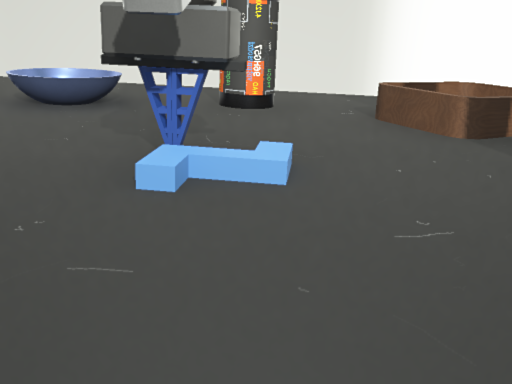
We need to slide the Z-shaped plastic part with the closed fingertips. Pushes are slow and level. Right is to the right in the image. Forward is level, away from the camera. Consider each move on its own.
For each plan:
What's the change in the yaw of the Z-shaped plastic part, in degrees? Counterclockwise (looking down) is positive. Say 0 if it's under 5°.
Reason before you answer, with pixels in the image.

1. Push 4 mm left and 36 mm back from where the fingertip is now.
Center of mass: (222, 163)
Path: (174, 146) to (158, 159)
Looking along the push, its line passes 37 mm right of the center of mass.
Pushing on the right turns it counterclockwise.
Answer: 17

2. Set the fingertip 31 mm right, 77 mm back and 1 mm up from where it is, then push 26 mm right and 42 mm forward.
Center of mass: (222, 163)
Path: (213, 179) to (262, 161)
Looking along the push, its line passes 18 mm right of the center of mass.
Pushing on the right turns it counterclockwise.
Answer: 20

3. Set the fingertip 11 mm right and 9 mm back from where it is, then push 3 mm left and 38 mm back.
Center of mass: (222, 163)
Path: (189, 150) to (176, 165)
Looking along the push, its line passes 24 mm right of the center of mass.
Pushing on the right turns it counterclockwise.
Answer: 28

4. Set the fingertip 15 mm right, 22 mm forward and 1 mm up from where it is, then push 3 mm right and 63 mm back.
Center of mass: (222, 163)
Path: (201, 139) to (195, 161)
Looking along the push, its line passes 15 mm right of the center of mass.
Pushing on the right turns it counterclockwise.
Answer: 21

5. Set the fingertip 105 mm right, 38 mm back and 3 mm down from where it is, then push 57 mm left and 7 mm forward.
Center of mass: (222, 163)
Path: (346, 172) to (247, 165)
Looking along the push, its line passes 10 mm right of the center of mass.
Pushing on the right turns it counterclockwise.
Answer: 6
